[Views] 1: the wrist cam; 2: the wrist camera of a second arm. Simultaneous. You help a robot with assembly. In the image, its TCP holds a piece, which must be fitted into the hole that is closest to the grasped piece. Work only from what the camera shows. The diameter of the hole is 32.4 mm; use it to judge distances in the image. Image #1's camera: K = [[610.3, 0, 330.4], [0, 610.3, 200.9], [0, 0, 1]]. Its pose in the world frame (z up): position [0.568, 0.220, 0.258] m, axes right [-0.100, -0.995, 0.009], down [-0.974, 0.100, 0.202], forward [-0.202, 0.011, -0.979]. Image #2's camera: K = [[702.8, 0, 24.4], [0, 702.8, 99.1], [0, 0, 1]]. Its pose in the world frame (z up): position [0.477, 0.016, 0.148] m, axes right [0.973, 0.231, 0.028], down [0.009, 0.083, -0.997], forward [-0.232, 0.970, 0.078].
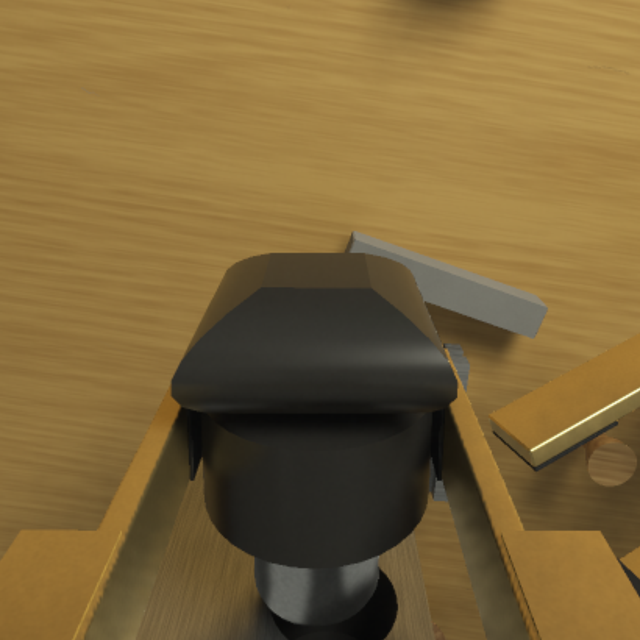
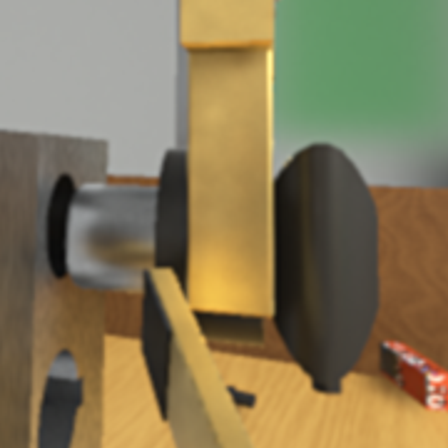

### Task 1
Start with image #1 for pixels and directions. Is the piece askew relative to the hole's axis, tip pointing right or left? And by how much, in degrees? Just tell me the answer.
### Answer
right, 2°
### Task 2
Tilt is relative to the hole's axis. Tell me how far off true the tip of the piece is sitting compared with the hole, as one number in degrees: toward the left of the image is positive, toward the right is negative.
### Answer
-2°
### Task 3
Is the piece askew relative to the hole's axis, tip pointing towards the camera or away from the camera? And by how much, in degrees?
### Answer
away, 1°
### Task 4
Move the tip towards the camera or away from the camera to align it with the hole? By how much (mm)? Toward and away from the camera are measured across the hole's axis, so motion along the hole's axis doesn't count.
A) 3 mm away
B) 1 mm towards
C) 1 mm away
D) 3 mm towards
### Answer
D
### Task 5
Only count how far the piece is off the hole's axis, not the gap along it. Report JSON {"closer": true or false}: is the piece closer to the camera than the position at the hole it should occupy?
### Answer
{"closer": false}
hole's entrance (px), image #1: (333, 598)
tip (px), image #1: (316, 574)
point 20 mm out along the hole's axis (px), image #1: (337, 529)
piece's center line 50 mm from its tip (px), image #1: (317, 396)
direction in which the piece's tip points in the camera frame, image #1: [-0.01, 0.98, 0.21]
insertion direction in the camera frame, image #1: [-0.05, 0.98, 0.20]
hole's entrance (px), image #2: (63, 225)
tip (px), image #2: (79, 235)
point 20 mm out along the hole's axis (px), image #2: (127, 229)
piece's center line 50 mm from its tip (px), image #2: (248, 245)
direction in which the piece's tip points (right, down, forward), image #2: [-0.94, 0.01, 0.33]
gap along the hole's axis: 4 mm
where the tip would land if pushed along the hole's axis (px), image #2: (68, 234)
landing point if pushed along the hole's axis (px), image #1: (316, 587)
